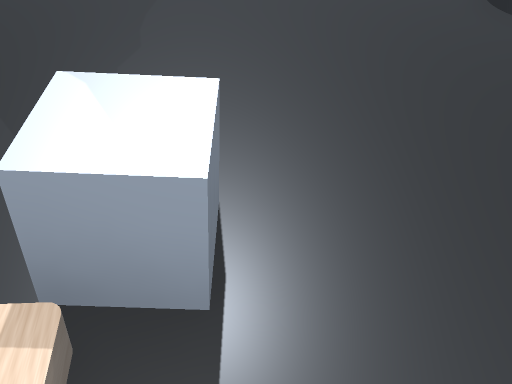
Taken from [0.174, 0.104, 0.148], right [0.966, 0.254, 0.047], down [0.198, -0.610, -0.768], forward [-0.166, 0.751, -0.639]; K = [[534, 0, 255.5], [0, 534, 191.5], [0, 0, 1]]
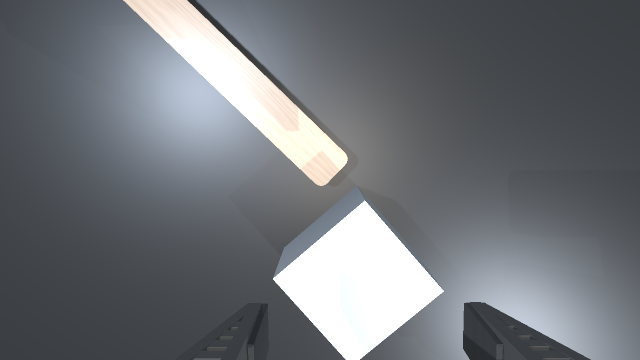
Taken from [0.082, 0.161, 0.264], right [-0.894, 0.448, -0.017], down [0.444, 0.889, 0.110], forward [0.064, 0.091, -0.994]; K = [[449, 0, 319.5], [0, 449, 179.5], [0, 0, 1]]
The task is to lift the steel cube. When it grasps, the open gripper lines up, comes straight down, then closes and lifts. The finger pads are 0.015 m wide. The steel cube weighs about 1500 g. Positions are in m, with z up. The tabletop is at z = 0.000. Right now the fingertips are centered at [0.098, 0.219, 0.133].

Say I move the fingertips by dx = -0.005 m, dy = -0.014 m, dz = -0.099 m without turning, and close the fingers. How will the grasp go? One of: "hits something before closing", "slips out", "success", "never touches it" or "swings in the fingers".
slips out
